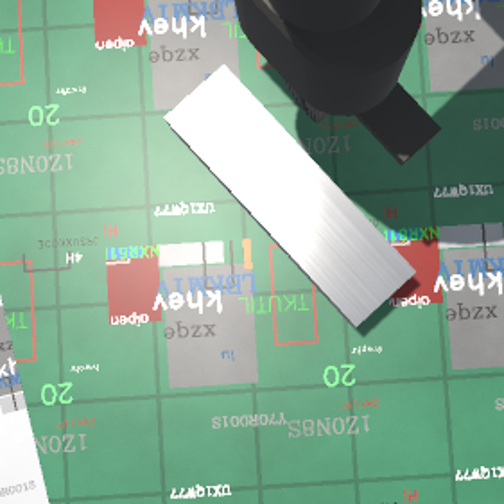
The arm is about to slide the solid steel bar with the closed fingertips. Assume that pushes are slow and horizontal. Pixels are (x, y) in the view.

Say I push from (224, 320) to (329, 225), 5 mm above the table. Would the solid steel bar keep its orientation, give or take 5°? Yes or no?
No
